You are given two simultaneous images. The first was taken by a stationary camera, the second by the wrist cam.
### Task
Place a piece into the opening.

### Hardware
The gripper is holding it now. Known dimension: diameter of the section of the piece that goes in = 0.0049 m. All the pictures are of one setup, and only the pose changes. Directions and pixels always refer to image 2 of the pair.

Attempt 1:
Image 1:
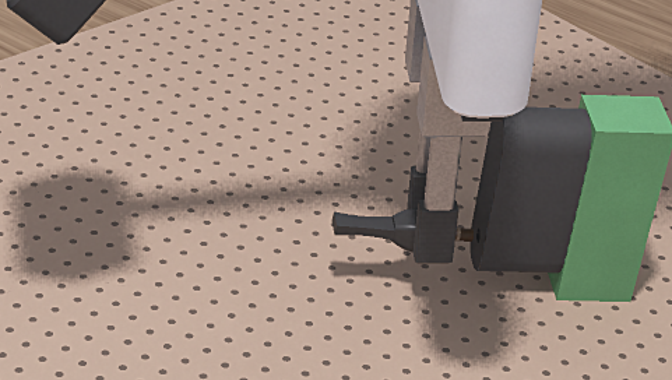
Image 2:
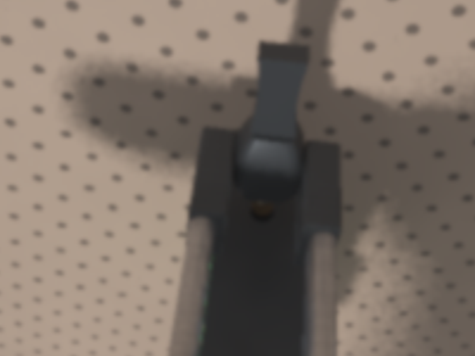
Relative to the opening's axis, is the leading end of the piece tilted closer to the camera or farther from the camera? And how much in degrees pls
farther, 5 degrees

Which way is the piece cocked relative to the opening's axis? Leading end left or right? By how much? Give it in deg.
right, 1 degree

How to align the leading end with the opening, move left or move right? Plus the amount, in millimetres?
right, 0.1 mm

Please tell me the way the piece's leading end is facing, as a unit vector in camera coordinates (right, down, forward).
[-0.06, 0.56, 0.83]

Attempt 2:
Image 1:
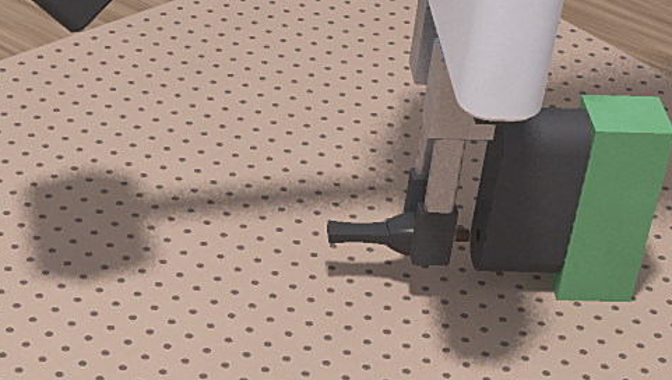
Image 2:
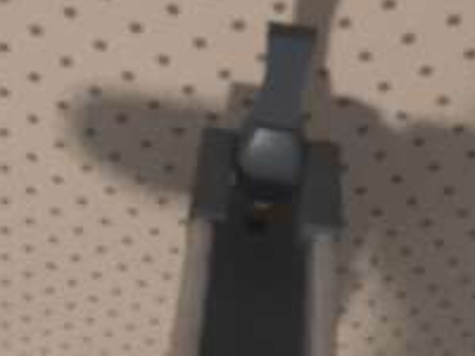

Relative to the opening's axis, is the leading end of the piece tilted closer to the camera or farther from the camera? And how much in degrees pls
0 degrees

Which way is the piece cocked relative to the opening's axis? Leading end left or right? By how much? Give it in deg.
0 degrees

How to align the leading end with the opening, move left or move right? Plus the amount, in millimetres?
0.0 mm

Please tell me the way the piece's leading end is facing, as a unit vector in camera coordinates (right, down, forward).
[-0.11, 0.67, 0.74]
